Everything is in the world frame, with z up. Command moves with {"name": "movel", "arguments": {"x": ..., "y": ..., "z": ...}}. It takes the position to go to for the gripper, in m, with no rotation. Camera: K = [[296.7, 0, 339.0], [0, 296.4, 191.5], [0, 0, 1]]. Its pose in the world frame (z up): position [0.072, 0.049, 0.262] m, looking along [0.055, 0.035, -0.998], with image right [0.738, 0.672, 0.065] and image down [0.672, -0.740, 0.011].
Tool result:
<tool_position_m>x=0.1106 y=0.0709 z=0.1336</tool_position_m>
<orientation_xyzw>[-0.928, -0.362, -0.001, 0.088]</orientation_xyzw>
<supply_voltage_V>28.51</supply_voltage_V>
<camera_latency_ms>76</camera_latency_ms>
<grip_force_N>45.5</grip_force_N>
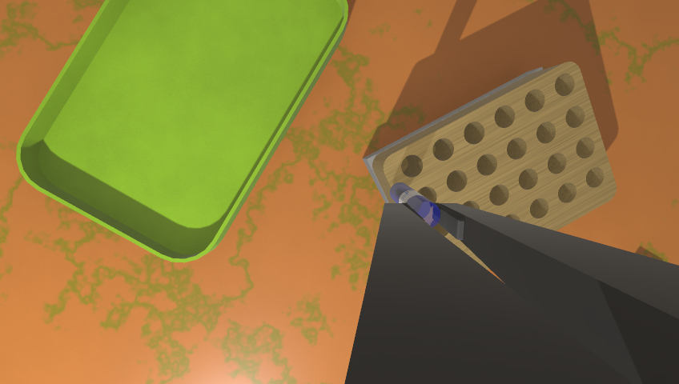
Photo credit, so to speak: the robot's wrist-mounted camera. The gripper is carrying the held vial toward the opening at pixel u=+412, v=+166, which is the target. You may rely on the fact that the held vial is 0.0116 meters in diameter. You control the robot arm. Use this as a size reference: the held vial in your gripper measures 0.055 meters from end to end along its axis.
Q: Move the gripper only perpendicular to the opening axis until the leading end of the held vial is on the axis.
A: {"name": "movel", "arguments": {"x": 0.1072, "y": 0.0878, "z": 0.1350}}
